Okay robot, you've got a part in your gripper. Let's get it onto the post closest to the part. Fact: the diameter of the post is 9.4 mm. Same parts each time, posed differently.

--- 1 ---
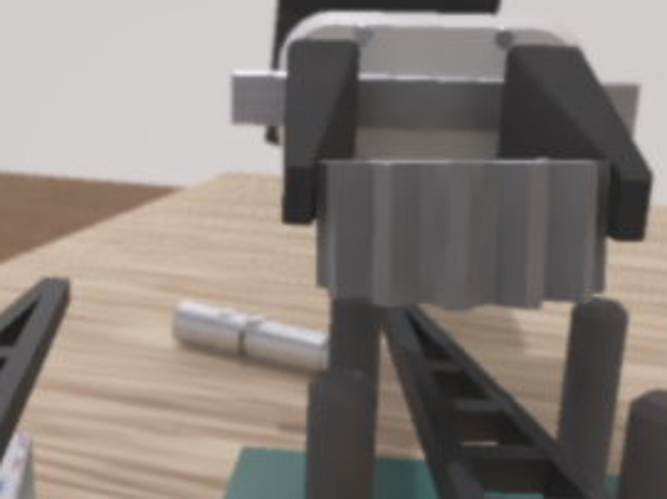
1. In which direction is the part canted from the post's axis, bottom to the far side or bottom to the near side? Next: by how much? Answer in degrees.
Near side, 7.8°
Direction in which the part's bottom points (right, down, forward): [0.01, 0.99, 0.15]

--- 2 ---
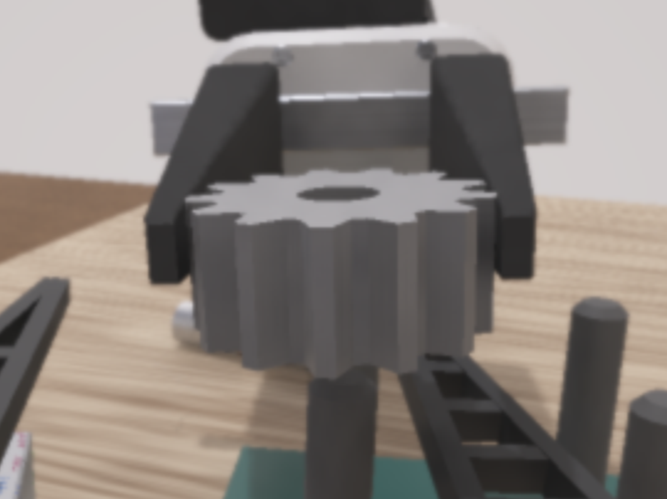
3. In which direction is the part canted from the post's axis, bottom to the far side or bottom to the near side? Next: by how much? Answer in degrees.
Near side, 0.1°
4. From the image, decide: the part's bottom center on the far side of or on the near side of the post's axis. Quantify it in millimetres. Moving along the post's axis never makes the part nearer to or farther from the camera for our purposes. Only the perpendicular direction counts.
Near side, 8 mm
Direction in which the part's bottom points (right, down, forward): [0.04, 0.96, 0.29]
